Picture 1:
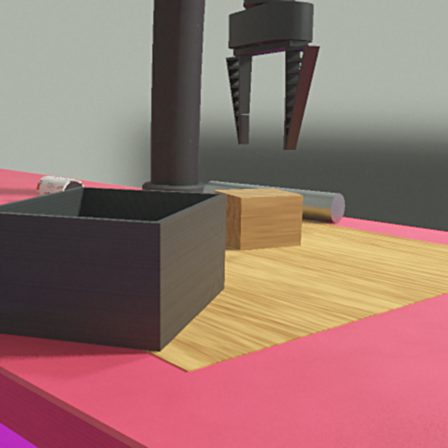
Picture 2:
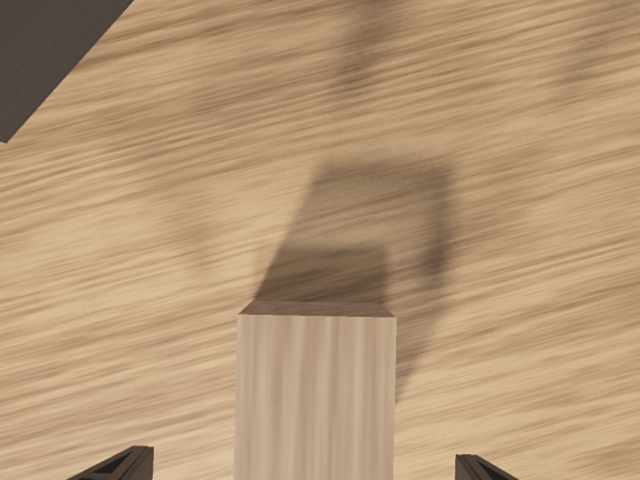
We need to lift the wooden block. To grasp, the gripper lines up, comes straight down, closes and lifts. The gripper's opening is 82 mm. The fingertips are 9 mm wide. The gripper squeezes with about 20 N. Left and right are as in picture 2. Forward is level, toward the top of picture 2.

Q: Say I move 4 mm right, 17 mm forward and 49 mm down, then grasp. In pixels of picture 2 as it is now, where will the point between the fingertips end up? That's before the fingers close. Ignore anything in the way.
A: [317, 364]

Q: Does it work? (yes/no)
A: yes
